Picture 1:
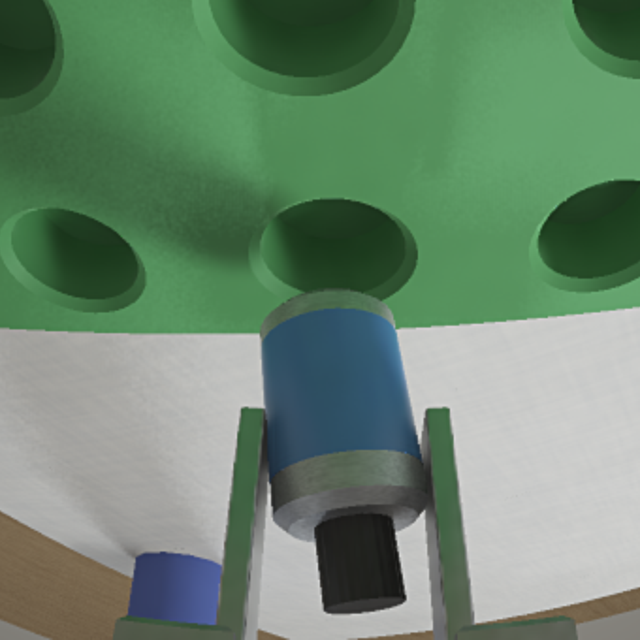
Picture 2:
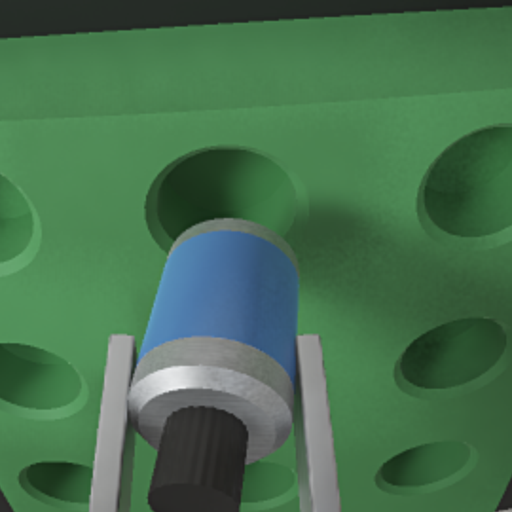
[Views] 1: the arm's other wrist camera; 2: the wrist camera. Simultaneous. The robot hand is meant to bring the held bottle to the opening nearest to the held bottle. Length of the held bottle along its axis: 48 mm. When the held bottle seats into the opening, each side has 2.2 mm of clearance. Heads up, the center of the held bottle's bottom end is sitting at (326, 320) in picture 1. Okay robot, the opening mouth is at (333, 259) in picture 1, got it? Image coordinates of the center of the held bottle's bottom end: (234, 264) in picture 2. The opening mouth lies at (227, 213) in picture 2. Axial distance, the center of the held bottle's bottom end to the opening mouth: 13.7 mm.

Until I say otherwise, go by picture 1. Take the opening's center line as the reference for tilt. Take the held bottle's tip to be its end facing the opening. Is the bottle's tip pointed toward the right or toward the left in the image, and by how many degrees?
Toward the left, 7.0°
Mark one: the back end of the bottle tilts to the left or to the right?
right
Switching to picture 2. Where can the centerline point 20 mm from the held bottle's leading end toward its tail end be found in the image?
(220, 348)
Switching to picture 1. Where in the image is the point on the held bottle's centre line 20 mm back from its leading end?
(340, 428)
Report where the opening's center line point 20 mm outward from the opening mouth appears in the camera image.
(331, 351)
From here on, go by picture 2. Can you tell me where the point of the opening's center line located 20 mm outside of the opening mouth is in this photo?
(228, 289)
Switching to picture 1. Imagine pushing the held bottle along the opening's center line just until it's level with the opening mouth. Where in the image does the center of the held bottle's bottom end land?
(327, 259)
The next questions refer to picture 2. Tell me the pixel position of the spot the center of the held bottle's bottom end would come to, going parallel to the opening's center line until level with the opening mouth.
(232, 214)
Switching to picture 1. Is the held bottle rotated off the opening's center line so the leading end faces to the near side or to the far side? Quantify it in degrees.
near side, 2.8°
